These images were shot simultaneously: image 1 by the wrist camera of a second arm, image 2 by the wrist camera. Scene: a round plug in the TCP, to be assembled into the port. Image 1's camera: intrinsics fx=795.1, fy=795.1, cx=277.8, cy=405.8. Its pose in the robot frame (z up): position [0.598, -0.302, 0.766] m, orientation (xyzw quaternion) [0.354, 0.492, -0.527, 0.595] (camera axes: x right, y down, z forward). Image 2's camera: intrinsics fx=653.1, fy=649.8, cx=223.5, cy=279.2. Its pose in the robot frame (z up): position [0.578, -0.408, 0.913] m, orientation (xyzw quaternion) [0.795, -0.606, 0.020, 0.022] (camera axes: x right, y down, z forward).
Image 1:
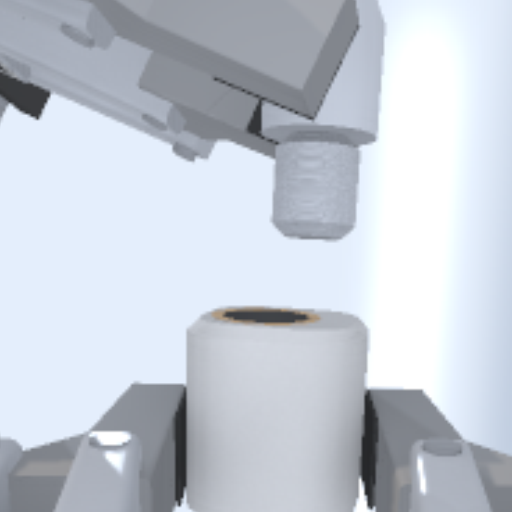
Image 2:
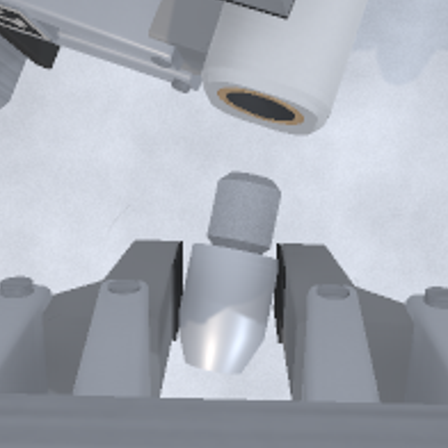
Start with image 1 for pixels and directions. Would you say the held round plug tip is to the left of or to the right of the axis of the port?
Right

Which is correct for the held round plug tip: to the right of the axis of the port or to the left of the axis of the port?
Right

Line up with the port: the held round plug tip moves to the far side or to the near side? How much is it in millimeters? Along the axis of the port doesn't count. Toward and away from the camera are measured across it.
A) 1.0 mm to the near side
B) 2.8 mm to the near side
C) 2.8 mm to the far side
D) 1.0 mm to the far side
A

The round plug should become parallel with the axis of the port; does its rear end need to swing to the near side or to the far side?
Near side

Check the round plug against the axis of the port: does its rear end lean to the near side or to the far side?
Far side

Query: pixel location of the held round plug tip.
(312, 237)

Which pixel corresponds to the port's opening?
(266, 316)

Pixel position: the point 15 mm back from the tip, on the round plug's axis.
(319, 129)

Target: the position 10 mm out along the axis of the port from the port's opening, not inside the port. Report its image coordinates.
(268, 246)

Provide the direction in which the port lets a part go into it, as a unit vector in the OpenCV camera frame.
[-0.04, 0.97, 0.26]

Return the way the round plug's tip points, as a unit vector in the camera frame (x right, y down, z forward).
[-0.06, 0.99, 0.15]

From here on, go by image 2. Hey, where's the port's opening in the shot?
(260, 106)

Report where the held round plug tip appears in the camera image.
(251, 177)

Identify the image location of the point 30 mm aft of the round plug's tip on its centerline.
(219, 336)

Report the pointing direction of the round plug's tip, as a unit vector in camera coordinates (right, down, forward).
[0.20, -0.98, 0.00]

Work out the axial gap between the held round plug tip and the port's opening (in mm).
11.4 mm

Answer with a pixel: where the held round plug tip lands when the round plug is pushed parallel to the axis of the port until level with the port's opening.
(270, 119)

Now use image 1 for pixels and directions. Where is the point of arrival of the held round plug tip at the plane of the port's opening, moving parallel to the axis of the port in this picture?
(308, 316)

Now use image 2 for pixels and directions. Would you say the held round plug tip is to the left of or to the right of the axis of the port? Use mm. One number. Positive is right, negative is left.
2.4
